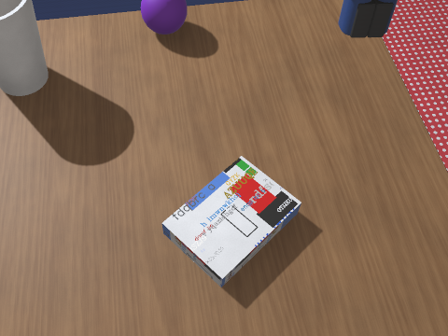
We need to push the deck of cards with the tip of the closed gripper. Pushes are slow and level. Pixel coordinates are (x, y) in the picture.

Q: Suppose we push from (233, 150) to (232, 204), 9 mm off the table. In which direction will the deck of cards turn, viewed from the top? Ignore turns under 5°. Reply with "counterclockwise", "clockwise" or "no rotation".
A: clockwise
